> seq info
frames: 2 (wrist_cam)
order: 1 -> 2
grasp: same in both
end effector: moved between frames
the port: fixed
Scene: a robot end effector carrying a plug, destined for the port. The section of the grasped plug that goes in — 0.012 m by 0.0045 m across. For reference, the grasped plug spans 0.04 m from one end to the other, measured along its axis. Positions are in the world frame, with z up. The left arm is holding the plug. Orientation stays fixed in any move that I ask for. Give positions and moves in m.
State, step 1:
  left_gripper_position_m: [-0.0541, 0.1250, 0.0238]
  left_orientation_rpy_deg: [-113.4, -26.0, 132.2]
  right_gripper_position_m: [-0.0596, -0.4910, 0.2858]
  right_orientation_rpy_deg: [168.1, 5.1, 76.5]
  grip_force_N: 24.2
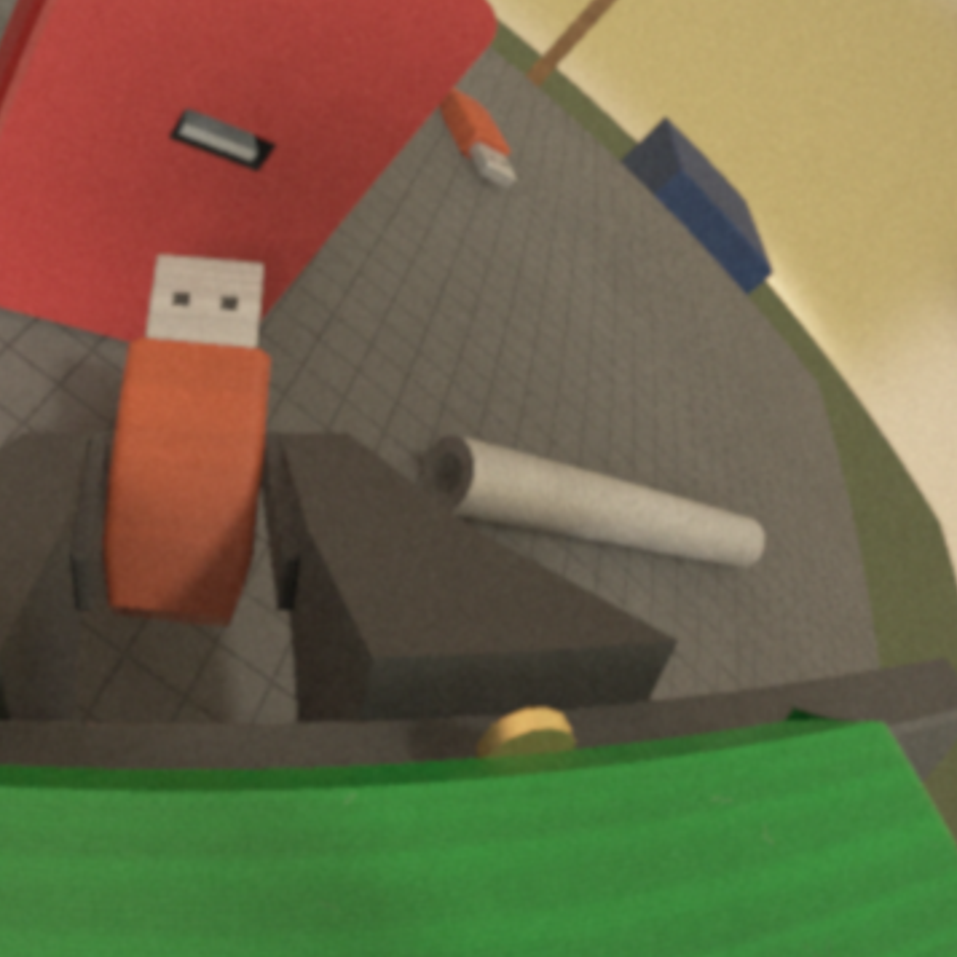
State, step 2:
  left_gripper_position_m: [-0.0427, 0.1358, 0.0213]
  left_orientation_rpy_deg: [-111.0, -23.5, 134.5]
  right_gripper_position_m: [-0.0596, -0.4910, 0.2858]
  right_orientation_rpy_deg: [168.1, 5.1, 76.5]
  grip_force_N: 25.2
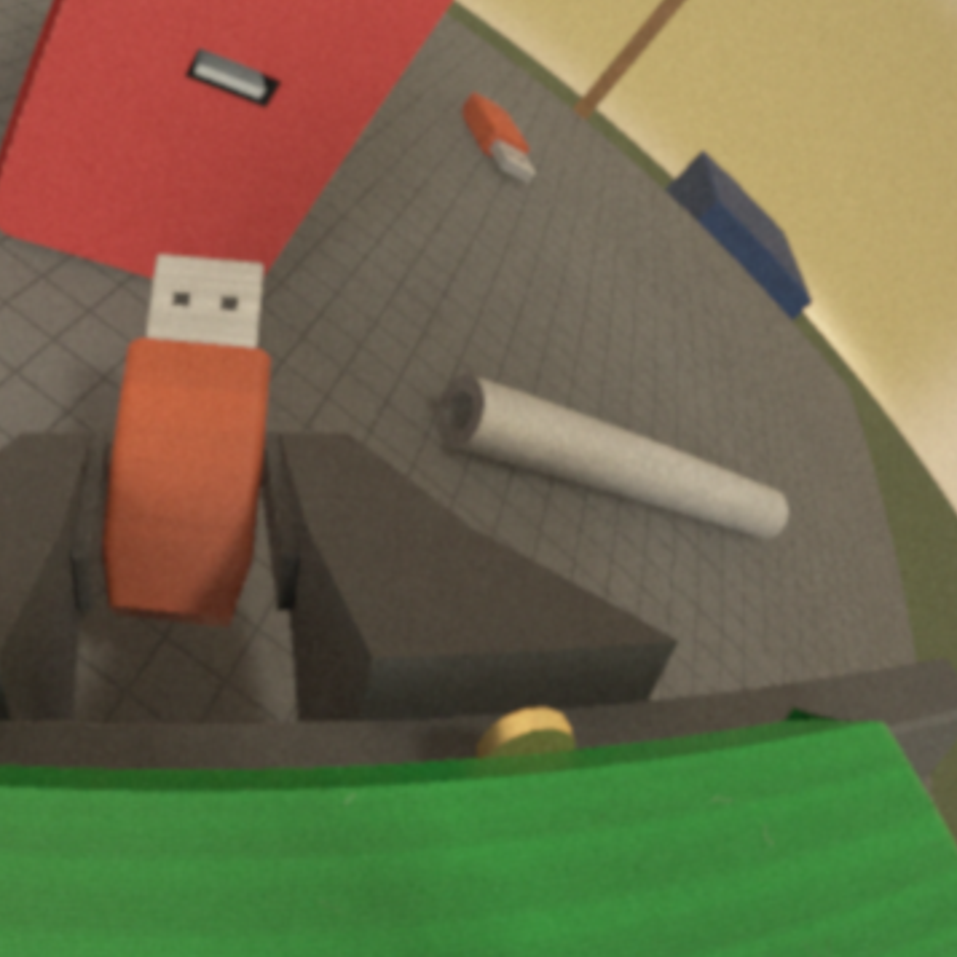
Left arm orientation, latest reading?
[-111.0, -23.5, 134.5]
